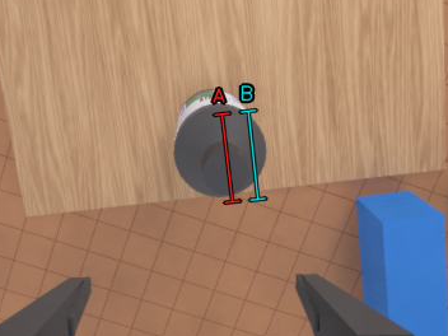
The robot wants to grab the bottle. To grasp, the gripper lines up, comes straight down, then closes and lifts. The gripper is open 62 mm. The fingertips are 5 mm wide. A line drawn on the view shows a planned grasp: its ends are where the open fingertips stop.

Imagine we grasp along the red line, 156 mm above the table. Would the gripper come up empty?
No
